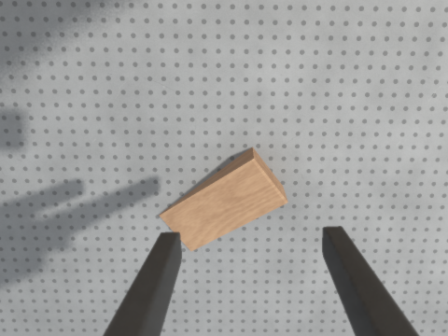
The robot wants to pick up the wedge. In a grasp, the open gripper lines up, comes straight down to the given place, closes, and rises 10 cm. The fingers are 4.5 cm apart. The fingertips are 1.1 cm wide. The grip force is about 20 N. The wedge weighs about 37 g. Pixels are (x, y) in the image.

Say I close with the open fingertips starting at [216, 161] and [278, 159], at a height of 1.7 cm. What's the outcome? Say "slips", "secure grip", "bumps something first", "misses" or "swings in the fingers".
slips
